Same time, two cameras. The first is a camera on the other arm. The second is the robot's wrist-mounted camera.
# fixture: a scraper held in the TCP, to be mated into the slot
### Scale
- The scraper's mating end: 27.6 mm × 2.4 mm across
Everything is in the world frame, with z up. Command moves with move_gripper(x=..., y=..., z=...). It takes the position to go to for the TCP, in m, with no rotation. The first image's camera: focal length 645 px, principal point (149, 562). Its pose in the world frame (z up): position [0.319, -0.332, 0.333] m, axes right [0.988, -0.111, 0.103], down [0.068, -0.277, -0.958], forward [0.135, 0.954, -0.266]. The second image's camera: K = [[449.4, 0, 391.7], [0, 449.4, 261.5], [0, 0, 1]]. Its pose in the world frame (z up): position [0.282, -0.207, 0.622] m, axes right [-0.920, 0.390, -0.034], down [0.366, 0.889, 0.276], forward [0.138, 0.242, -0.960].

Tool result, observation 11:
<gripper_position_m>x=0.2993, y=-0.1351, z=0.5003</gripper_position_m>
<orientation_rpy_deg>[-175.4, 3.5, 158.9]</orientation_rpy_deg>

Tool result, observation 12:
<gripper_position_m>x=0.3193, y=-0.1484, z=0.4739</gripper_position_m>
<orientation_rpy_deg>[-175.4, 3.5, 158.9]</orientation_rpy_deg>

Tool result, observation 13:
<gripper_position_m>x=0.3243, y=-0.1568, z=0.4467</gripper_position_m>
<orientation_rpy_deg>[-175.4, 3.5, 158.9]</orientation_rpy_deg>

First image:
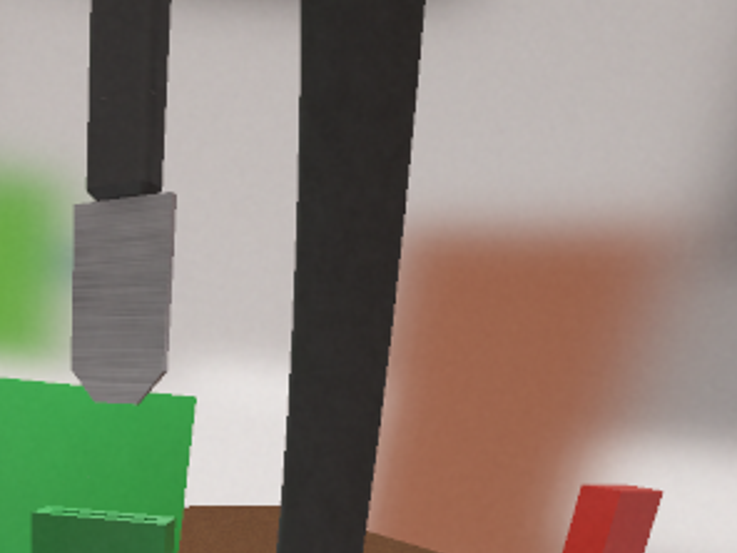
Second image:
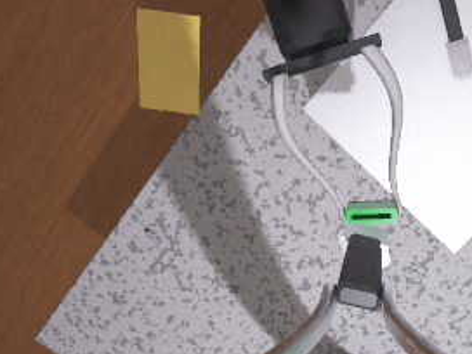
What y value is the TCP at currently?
-0.1568
